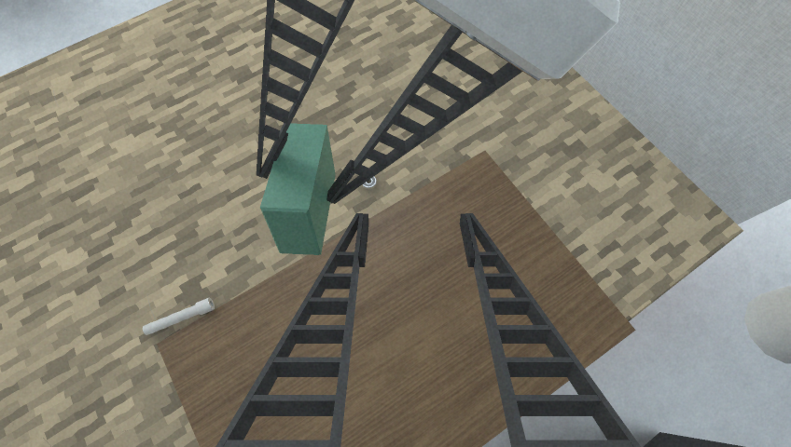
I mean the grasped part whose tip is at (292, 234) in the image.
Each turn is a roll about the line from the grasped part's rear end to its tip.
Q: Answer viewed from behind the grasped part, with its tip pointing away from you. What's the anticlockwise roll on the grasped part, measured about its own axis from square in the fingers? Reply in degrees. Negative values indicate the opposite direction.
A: -31.6
